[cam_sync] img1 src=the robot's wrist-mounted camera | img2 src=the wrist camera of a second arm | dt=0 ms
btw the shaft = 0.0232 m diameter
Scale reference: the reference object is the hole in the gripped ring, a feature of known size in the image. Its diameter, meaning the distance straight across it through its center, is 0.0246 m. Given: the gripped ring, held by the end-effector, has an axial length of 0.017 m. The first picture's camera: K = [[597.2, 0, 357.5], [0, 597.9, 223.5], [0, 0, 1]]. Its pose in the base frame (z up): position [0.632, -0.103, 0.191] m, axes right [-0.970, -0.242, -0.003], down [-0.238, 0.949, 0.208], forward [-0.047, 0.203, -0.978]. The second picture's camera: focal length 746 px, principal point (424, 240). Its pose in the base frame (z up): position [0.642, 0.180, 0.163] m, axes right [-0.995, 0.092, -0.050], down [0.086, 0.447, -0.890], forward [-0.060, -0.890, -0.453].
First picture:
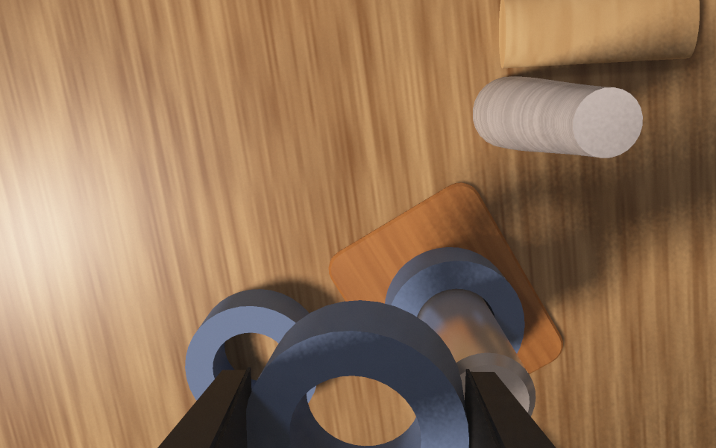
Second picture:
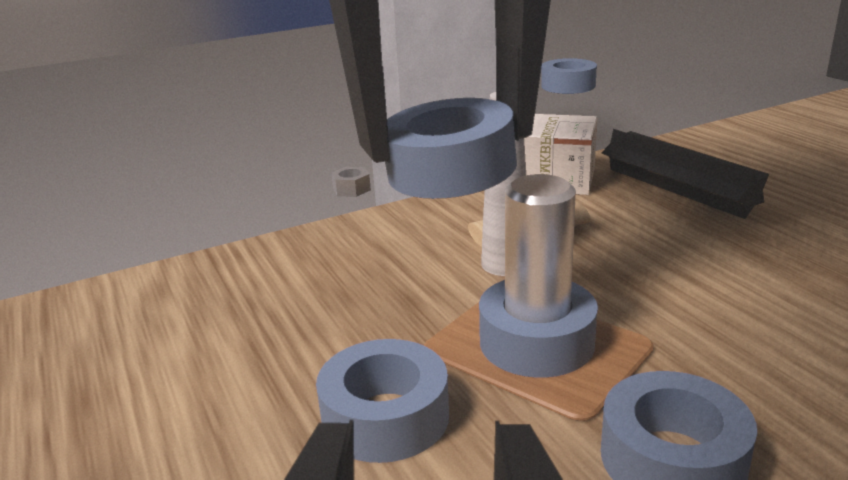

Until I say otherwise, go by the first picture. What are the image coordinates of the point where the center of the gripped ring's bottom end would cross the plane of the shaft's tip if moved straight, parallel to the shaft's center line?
(362, 376)

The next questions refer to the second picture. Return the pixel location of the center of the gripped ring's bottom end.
(452, 169)

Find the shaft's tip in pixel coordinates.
(540, 185)

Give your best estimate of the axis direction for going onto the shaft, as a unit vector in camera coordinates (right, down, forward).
[0.05, 0.89, 0.45]

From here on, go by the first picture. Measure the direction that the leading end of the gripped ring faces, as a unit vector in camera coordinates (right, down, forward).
[0.10, -0.21, 0.97]

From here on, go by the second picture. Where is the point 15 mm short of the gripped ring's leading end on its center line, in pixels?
(446, 126)

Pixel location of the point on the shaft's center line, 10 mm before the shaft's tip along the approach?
(540, 156)

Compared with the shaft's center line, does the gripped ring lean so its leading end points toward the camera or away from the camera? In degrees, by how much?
Away, 2°

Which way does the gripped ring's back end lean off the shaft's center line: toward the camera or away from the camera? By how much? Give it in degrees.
Toward, 2°

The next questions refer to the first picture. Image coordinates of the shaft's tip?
(487, 403)

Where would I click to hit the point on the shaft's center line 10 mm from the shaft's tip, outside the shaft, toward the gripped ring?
(497, 427)

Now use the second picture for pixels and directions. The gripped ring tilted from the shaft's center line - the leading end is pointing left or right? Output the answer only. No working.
Right

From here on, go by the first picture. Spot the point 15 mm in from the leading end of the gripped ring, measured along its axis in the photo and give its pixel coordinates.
(355, 432)

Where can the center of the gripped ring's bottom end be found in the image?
(363, 393)

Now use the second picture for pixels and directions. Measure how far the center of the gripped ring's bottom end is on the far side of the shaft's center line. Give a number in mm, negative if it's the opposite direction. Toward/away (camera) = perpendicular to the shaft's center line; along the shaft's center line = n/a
-5.5

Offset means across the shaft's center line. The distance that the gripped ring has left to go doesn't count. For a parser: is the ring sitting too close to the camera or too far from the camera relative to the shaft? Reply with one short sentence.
It is too close to the camera.

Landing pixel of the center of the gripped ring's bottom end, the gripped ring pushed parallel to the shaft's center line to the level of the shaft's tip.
(452, 192)
